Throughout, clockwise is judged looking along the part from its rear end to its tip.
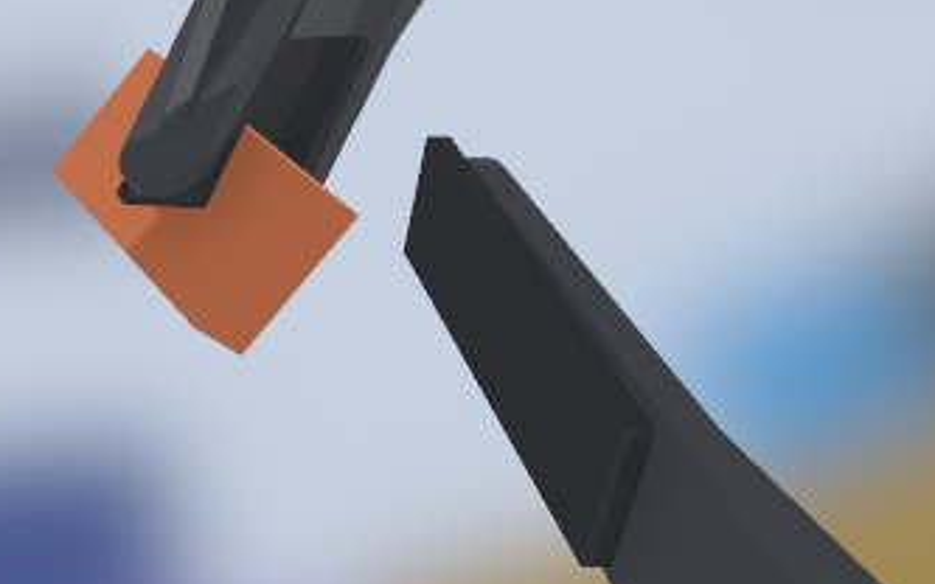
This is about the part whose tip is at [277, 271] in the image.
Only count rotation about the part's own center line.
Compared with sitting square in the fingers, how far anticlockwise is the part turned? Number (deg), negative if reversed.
-16
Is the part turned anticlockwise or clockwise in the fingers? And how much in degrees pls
16° clockwise
